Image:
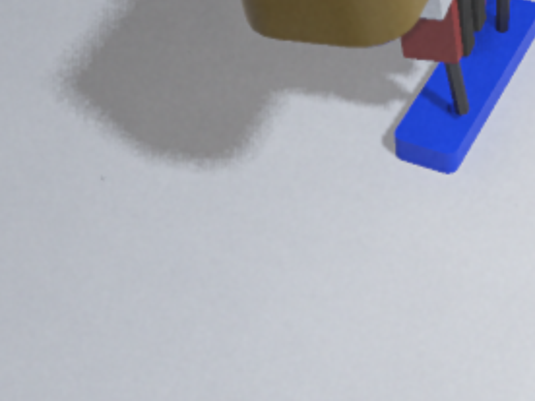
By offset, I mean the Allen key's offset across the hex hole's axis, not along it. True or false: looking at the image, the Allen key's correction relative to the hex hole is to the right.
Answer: False
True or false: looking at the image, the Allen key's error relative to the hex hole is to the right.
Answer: True
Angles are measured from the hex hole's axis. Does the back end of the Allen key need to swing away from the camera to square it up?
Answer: No
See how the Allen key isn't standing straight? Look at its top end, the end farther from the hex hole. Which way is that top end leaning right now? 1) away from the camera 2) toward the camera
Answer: 1
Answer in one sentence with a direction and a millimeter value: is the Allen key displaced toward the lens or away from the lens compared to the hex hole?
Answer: It is displaced 4.6 mm toward the lens.
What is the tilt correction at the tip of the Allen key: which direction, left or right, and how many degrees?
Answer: Left, 10°
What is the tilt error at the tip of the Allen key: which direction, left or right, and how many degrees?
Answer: Right, 10°
